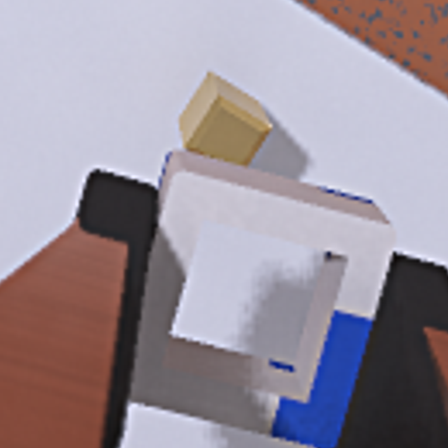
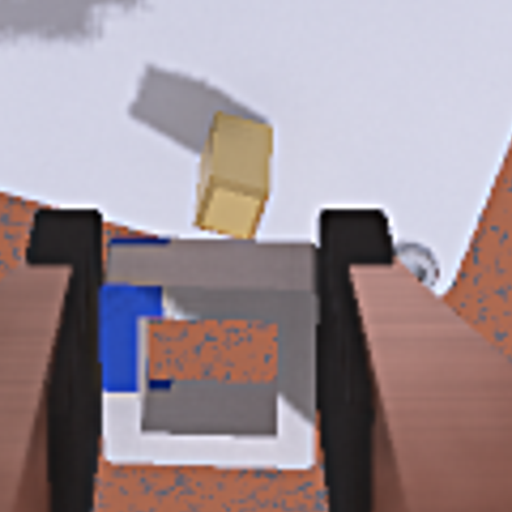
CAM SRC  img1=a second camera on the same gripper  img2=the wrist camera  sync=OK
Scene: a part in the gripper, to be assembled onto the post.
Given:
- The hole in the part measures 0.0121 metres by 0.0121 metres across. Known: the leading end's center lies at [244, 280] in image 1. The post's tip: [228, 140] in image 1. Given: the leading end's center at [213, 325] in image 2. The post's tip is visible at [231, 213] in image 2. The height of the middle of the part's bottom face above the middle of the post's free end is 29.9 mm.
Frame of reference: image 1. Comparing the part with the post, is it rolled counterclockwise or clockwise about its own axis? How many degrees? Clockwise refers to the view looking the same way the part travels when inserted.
Counterclockwise, 16.7°
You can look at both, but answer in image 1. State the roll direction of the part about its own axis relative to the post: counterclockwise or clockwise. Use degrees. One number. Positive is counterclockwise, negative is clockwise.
16.7
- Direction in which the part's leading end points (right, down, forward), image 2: [0.06, -0.39, 0.92]
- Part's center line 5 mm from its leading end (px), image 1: [251, 298]
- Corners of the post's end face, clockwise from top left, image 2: [215, 187], [260, 200], [247, 239], [202, 226]
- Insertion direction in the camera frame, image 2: [0.04, -0.39, 0.92]
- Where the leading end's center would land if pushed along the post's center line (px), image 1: [220, 192]
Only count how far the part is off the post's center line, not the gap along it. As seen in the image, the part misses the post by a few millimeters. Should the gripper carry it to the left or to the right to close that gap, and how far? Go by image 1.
To the right, 1 mm
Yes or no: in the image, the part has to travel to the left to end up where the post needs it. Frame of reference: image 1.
No
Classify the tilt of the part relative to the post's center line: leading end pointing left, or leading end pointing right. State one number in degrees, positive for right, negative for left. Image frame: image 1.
-0.9
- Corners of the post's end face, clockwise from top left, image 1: [221, 106], [262, 132], [235, 172], [195, 147]
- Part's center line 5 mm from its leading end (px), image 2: [210, 357]
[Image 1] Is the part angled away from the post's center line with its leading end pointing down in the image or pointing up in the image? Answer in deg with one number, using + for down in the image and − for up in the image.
0.1
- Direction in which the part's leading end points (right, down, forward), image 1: [-0.10, -0.04, 0.99]
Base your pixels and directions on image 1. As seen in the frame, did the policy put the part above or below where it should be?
Below
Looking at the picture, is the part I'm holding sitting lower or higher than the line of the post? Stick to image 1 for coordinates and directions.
lower
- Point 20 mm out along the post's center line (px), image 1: [245, 186]
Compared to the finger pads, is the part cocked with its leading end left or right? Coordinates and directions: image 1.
Left
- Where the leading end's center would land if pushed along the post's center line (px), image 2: [225, 167]
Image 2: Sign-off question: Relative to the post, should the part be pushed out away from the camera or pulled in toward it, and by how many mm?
Out away from the camera, 6 mm
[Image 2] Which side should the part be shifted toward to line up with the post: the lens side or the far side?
the far side
